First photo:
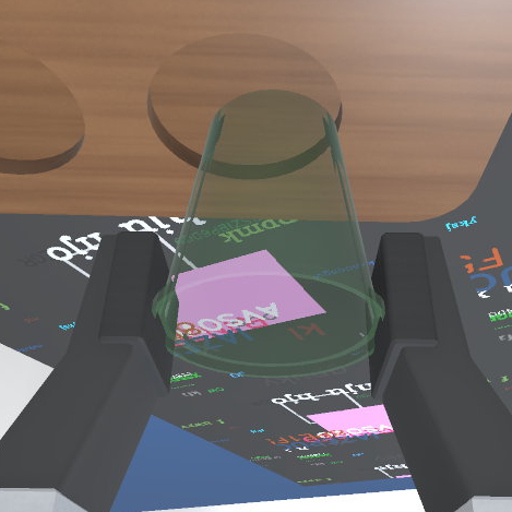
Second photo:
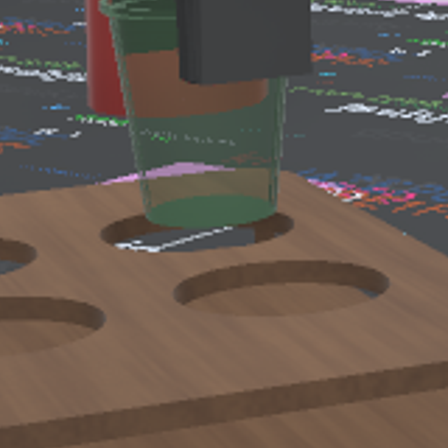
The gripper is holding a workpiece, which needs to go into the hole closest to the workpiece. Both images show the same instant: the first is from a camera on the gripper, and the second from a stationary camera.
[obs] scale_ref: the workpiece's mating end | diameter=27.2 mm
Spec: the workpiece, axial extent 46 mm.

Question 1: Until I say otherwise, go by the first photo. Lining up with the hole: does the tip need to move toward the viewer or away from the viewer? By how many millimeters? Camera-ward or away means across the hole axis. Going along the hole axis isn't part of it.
4.7 mm toward
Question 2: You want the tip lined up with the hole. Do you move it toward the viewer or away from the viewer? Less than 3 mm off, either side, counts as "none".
Toward
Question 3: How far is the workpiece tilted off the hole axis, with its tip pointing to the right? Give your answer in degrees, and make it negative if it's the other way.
0
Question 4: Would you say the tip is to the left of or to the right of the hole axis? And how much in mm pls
6.1 mm right
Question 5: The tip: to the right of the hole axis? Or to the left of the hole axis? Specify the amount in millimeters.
6.1 mm right
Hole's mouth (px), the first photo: [244, 116]
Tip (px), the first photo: [273, 139]
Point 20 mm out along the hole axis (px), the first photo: [240, 192]
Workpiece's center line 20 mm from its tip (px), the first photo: [271, 215]
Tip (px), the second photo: [211, 212]
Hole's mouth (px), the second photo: [197, 228]
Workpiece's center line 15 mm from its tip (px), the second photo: [207, 141]
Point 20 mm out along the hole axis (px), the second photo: [191, 132]
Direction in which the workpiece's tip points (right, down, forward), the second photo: [0.05, 0.99, 0.11]
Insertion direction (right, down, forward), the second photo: [0.05, 0.99, 0.11]
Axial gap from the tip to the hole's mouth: 1.5 mm
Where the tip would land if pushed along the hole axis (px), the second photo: [211, 219]
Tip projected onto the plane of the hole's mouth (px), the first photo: [273, 134]
